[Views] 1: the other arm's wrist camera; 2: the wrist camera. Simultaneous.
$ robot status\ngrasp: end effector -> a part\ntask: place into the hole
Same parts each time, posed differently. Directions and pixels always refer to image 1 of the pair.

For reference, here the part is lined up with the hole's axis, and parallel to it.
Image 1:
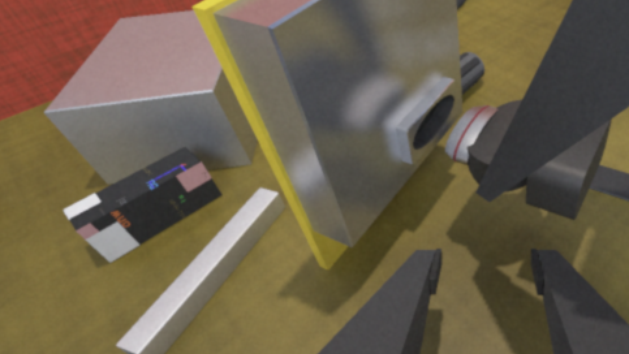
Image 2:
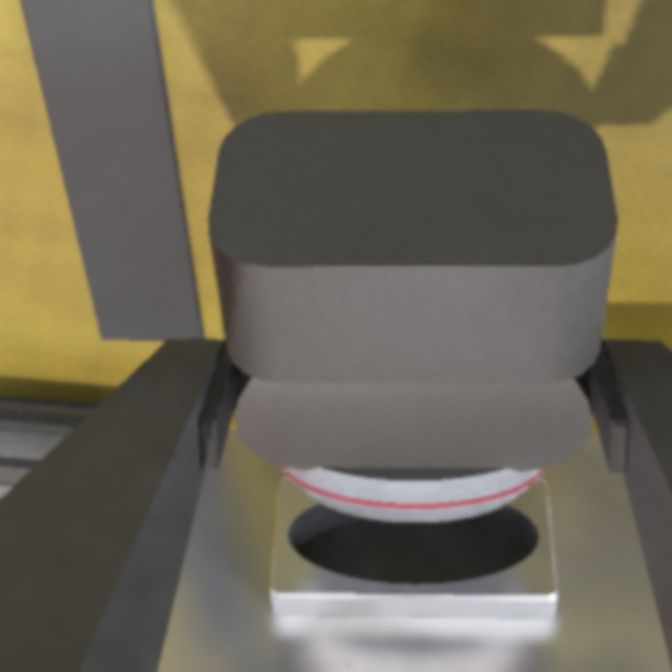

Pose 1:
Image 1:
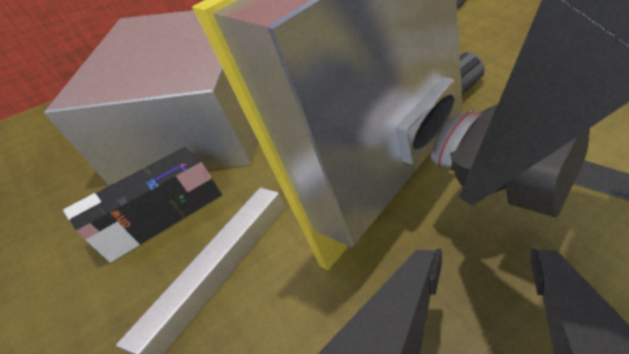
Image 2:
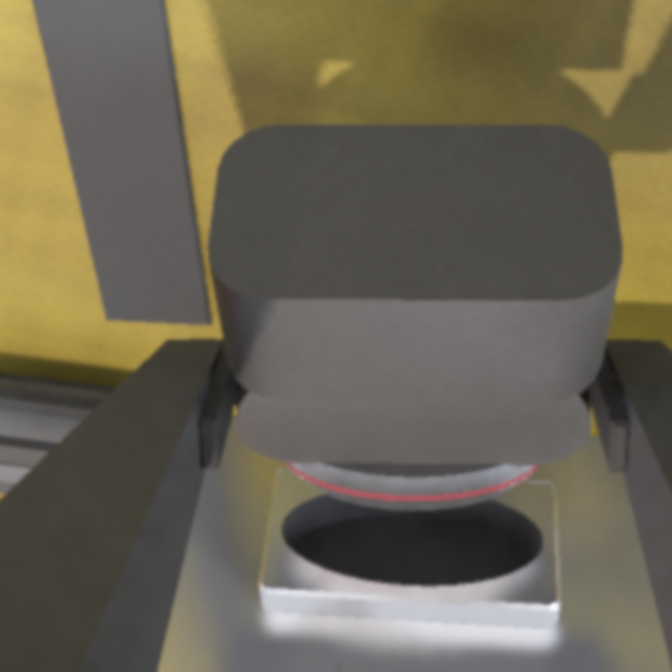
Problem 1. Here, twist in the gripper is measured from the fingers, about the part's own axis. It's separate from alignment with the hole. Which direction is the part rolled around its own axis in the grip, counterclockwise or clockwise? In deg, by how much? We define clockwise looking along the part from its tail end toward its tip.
0.0°
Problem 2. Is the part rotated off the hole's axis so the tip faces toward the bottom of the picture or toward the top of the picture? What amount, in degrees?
3.4° down
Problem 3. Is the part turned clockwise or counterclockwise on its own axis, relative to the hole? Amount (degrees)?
3.0° counterclockwise
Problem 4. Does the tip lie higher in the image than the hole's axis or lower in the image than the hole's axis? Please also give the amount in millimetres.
4 mm lower
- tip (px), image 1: x=448, y=135
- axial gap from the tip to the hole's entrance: 5 mm
